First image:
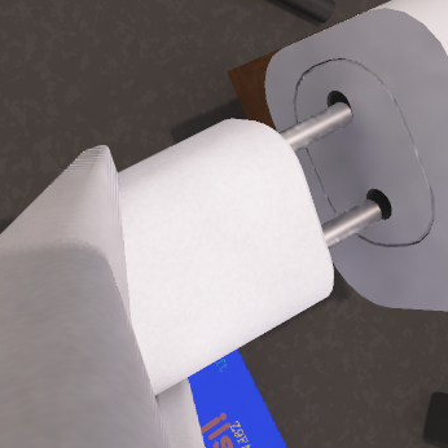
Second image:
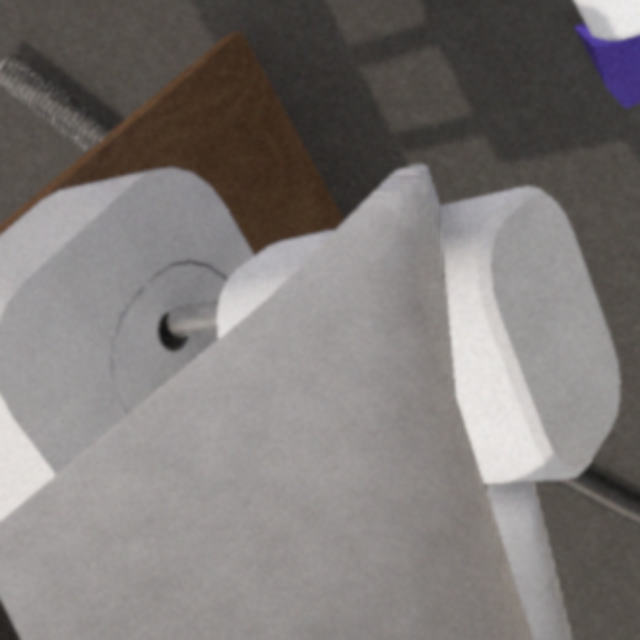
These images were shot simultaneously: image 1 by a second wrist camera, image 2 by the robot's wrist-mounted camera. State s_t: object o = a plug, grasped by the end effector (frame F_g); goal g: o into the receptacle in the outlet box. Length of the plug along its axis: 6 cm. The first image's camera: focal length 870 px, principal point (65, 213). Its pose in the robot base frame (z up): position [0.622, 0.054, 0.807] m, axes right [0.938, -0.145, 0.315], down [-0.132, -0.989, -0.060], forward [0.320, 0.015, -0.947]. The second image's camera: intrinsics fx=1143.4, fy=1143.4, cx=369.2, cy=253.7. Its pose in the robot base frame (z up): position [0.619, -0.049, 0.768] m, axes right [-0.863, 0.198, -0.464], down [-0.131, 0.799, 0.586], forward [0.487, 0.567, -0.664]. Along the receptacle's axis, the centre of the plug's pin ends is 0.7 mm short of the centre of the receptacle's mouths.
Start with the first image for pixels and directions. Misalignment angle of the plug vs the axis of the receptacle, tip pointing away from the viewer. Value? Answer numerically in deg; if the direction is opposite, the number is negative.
-4
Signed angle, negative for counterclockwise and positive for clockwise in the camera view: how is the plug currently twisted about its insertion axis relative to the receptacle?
12°
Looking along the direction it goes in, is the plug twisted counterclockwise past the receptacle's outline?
No.
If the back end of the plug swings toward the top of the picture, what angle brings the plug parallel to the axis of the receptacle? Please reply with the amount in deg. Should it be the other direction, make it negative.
1
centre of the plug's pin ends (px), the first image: (360, 161)
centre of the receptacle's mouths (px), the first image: (359, 155)
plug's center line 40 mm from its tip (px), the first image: (172, 262)
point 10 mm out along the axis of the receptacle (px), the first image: (316, 177)
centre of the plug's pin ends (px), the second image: (202, 378)
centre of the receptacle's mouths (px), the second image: (205, 380)
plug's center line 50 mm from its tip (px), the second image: (486, 339)
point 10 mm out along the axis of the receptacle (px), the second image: (252, 378)
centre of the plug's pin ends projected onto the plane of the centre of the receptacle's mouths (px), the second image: (199, 378)
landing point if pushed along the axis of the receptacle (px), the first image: (363, 160)
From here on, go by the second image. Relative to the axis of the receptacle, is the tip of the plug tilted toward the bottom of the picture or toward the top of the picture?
down
